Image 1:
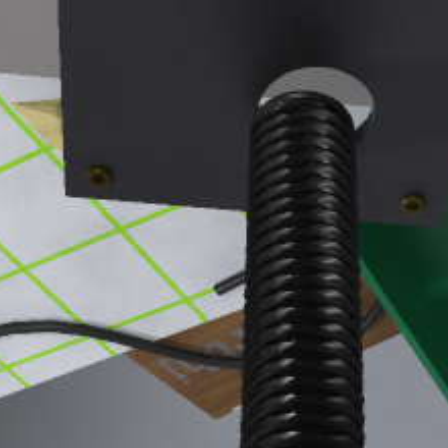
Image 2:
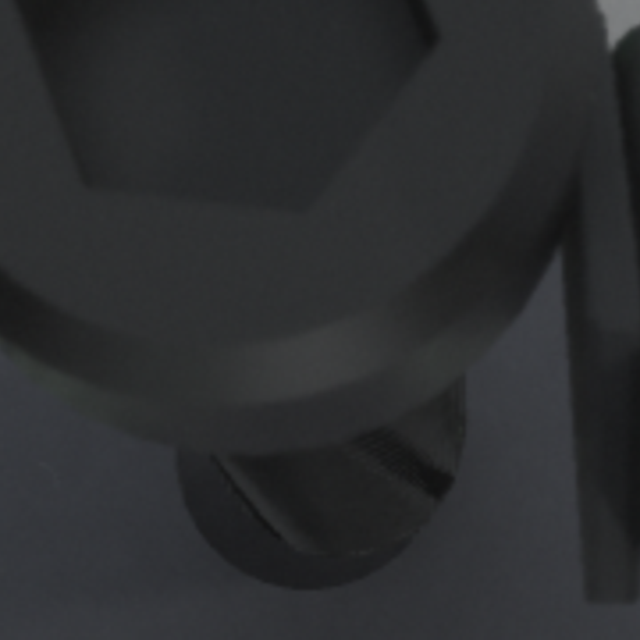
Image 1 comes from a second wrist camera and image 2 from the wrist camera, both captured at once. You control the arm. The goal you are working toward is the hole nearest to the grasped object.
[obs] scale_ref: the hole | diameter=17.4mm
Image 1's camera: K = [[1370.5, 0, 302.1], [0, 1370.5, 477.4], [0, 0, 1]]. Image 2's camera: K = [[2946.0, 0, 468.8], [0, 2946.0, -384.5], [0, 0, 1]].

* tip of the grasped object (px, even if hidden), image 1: [302, 129]
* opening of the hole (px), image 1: [316, 113]
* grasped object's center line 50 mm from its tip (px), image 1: [302, 400]
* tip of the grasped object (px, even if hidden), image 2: [342, 430]
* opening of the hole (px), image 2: [310, 447]
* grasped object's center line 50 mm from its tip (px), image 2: [300, 282]
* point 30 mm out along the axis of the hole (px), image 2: [283, 373]
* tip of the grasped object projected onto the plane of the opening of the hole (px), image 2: [343, 435]
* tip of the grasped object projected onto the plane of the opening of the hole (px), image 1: [302, 117]

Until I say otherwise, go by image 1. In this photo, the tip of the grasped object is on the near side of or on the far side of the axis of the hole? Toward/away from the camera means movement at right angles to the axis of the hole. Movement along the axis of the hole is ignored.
far side

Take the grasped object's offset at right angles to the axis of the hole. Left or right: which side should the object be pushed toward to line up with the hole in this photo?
right

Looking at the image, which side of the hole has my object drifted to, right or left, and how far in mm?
Left, 2 mm
